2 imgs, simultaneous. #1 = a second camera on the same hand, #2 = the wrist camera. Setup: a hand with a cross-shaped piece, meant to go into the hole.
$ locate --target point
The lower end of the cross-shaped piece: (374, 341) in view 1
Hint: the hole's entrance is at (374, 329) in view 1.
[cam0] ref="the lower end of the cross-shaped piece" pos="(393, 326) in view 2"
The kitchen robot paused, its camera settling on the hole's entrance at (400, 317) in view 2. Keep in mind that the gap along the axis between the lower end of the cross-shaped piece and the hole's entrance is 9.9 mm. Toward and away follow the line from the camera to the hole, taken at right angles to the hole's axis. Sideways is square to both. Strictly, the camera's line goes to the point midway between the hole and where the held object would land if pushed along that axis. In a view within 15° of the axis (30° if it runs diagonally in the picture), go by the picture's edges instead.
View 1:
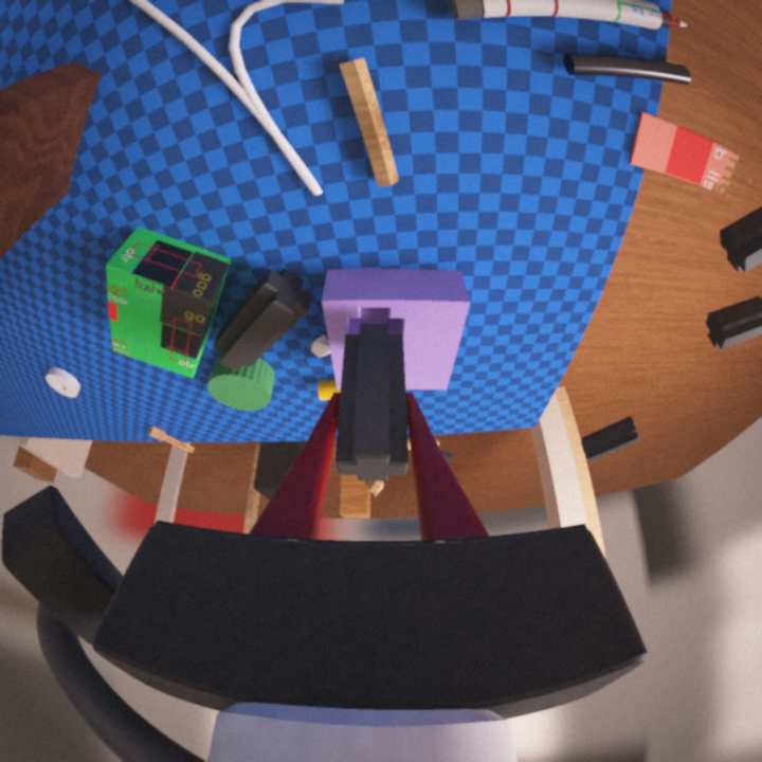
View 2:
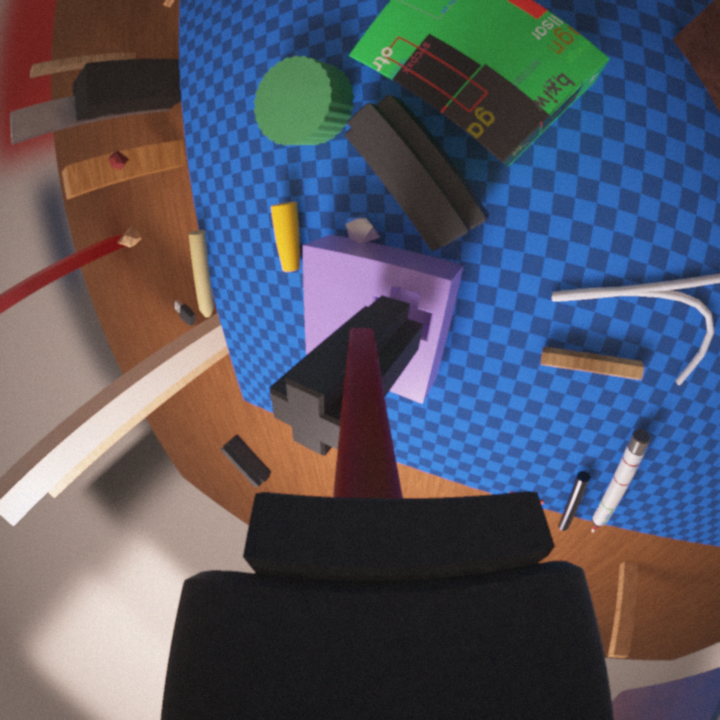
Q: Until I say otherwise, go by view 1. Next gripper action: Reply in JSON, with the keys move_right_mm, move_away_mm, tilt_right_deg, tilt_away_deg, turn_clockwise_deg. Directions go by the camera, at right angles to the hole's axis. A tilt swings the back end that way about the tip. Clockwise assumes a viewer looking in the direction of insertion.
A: {"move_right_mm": 0.0, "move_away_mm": 0.0, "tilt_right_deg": 0, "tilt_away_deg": 0, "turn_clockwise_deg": 0}

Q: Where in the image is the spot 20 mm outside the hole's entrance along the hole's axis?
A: (374, 356)

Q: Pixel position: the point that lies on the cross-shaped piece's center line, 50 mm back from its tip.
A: (372, 422)

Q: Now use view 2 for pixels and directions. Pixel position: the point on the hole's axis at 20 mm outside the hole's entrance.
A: (384, 335)

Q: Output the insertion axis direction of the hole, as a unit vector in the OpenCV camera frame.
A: [0.47, -0.53, 0.70]

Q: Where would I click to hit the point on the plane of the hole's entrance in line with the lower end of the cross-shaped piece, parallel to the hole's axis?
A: (400, 317)

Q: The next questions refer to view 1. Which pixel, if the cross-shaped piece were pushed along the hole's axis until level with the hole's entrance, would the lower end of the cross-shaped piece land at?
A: (374, 329)
